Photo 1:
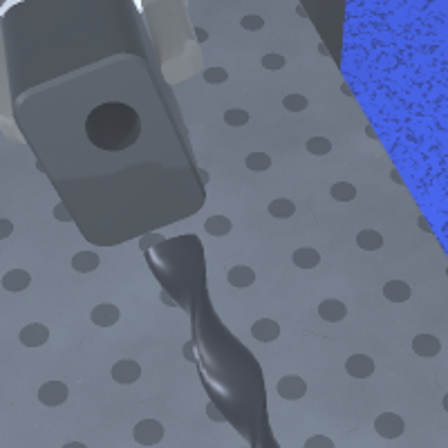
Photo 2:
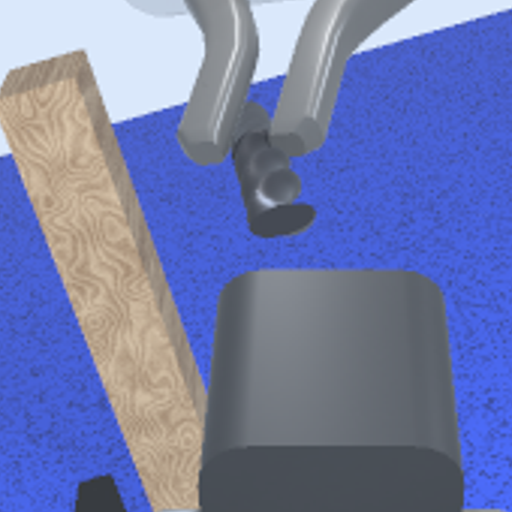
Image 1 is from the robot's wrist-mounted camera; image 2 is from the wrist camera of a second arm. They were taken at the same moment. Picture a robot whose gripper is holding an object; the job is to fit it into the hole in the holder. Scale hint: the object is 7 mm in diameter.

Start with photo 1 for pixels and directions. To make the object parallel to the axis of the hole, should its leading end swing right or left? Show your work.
Leading end at (170, 245)
20 mm back along its center line: (236, 386)
If it were straight, that would be at (201, 362)
The difference has a component of 30.0 px right
At about 8.97 px/mm, that's 30.0 / 8.97 = 3.3 mm
Its back end leans asin(3.3 / 20) = 9° that way, so its leading end points left
So: Right
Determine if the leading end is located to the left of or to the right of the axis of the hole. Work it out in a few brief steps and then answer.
Leading end at (170, 245), hole at (113, 126)
Gap along the axis ≈ 24.6 mm
Pushed straight in, it lands at (140, 129)
Its miss has a component of 25.8 px right
Scale that way ≈ 7.5 px/mm
Offset = 25.8 / 7.5 = 3.4 mm
So: Right
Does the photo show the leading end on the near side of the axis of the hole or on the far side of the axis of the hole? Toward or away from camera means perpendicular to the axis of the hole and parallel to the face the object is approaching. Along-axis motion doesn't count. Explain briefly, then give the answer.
Photo 1: leading end at (170, 245), hole at (113, 126)
Photo 2: leading end at (282, 220), hole at (310, 354)
Let g be the gap along the axis, d the offset away from photo 1's camera, and s the offset to the right in photo 1
s ≈ 3.4 mm
In photo 1 it looks 14.5 mm out along the axis: 0.55 g + 0.83 d - 0.02 s = 14.5
In photo 2 it looks 13.4 mm out along the axis: 0.61 g - 0.78 d - 0.17 s = 13.4
Solving: g = 24.6 mm, d = 1.3 mm
So: Far side
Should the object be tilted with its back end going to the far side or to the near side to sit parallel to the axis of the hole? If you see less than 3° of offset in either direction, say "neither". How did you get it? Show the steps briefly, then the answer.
Leading end at (170, 245)
20 mm back along its center line: (236, 386)
If it were straight, that would be at (201, 362)
The difference has a component of 40.7 px to the far side
At about 6.1 px/mm, that's 40.7 / 6.1 = 6.7 mm
Its back end leans asin(6.7 / 20) = 20° that way, so its leading end points to the near side
So: Near side
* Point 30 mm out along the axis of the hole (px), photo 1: (147, 273)
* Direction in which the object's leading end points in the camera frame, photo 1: [-0.42, -0.86, 0.28]
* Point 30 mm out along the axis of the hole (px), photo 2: (313, 176)
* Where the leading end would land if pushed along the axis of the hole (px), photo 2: (274, 370)
